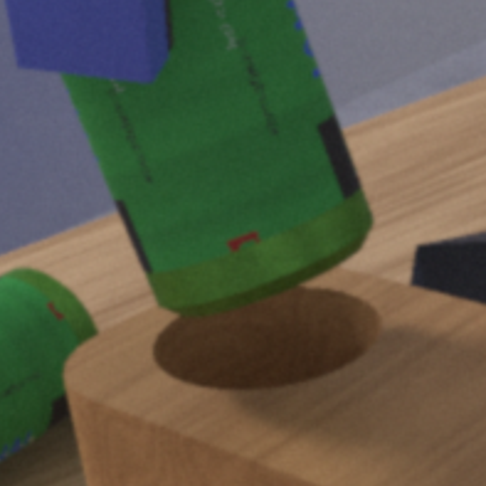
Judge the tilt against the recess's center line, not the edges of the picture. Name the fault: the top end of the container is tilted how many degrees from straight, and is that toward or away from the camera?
13 degrees away from the camera
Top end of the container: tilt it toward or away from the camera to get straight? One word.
toward
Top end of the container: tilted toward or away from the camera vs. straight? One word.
away
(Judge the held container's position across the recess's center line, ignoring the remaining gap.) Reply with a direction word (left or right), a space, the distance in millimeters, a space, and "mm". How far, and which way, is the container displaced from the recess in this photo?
right 1.5 mm
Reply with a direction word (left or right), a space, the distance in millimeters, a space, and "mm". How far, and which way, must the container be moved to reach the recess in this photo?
left 1.5 mm
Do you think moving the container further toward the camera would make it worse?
Yes
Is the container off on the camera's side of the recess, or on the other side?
the camera's side
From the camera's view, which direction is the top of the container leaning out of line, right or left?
Left
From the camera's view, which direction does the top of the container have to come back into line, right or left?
Right
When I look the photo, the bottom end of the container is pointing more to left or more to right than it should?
right
